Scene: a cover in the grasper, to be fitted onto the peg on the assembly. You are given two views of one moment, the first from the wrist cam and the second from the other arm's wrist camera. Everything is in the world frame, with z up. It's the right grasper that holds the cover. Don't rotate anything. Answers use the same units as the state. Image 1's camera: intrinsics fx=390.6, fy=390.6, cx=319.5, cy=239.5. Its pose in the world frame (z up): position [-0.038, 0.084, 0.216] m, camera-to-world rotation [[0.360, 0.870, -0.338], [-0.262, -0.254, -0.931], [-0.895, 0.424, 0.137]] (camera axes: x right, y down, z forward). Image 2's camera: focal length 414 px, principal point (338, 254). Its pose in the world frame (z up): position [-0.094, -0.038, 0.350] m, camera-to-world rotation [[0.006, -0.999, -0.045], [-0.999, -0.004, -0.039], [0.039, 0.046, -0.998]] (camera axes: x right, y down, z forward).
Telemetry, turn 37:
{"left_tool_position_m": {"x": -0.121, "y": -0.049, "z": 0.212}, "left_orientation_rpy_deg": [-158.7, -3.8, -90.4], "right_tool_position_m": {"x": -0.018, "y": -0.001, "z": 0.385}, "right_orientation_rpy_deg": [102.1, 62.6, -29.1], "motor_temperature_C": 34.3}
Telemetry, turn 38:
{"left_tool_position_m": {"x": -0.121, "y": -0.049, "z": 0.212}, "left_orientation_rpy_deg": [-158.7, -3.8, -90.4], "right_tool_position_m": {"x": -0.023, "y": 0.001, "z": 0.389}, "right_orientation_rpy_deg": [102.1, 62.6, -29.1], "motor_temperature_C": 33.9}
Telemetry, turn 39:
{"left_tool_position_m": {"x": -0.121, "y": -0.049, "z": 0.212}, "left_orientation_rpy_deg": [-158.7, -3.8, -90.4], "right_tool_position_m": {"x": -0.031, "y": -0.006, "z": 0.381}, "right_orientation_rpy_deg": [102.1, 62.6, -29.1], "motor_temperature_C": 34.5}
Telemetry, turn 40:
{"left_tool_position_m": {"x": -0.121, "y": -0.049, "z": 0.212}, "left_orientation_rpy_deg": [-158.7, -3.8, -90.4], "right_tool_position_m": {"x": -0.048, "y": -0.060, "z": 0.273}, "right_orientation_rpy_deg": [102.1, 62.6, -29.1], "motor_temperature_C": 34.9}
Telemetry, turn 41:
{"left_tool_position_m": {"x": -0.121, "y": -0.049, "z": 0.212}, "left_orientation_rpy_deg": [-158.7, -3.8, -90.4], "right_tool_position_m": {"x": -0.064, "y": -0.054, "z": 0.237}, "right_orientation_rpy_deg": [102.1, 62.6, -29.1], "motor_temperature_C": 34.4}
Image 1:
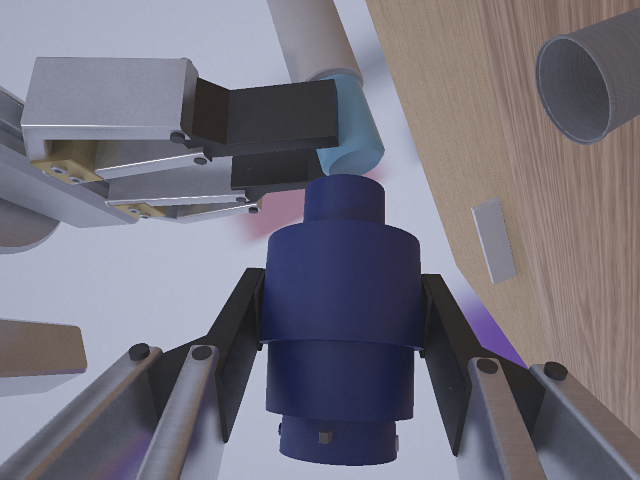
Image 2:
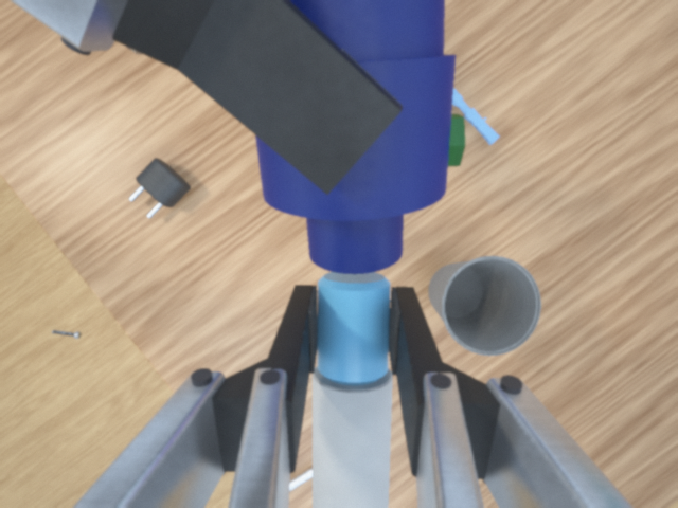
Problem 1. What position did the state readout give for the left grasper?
{"x": -0.121, "y": -0.049, "z": 0.212}
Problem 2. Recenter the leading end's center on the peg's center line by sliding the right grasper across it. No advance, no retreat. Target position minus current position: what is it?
{"x": 0.001, "y": 0.000, "z": -0.007}
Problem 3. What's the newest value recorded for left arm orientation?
[-158.7, -3.8, -90.4]
